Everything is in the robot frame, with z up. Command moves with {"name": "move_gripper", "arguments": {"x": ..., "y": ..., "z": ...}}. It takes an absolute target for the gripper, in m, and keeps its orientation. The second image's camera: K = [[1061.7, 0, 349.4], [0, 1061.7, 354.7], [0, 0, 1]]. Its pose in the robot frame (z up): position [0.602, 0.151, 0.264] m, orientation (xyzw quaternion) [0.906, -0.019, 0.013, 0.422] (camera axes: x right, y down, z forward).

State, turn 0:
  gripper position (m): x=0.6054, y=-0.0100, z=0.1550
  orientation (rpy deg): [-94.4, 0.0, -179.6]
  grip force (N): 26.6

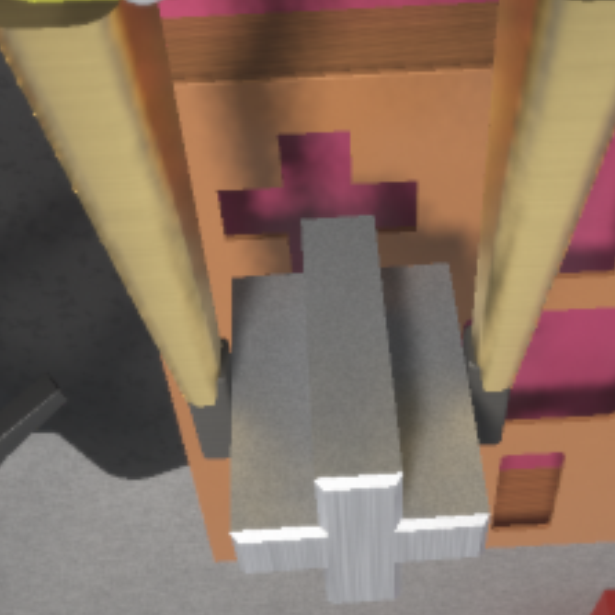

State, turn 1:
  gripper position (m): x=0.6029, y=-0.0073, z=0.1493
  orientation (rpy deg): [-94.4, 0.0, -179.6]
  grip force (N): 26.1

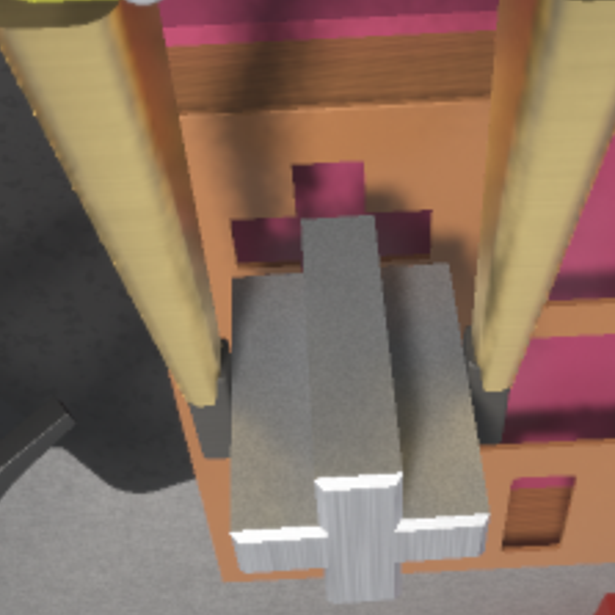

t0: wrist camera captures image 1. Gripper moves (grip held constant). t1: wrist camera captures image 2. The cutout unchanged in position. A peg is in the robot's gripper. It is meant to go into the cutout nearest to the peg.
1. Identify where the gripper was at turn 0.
x=0.6054, y=-0.0100, z=0.1550
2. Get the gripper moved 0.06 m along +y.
{"name": "move_gripper", "arguments": {"x": 0.6029, "y": 0.0527, "z": 0.1493}}
